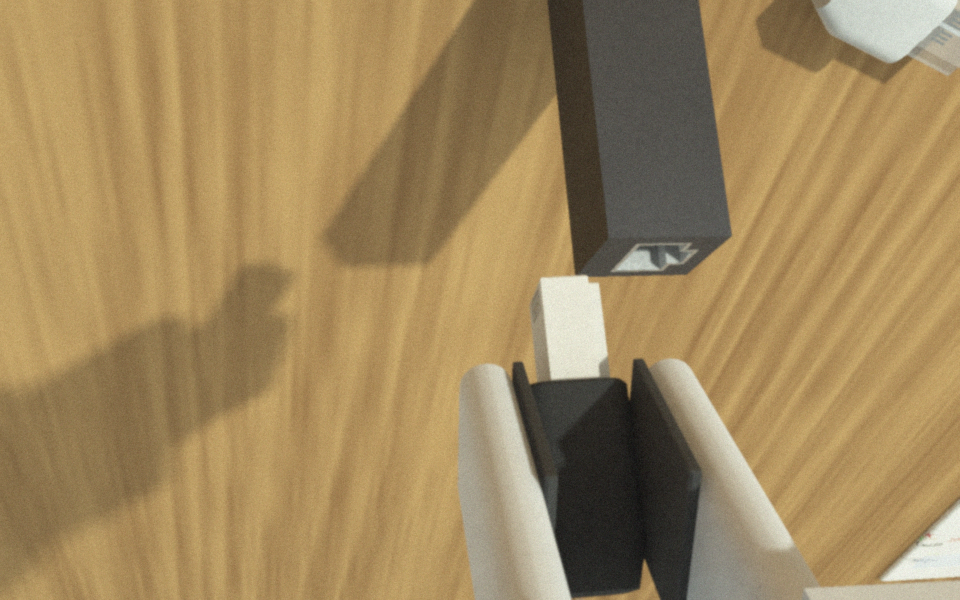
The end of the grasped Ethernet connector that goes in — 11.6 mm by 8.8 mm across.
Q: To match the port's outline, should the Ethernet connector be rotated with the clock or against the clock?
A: with
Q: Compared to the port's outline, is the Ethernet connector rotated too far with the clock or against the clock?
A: against
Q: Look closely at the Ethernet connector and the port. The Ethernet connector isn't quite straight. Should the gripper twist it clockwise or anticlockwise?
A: clockwise
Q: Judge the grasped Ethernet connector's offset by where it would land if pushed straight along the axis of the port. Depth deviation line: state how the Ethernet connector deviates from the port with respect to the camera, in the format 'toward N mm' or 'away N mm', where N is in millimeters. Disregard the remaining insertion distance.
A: toward 12 mm
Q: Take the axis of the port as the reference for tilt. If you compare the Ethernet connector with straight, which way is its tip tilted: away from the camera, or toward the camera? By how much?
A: Away from the camera, 3 degrees
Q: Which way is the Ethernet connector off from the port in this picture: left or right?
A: left
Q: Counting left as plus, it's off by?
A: 14 mm
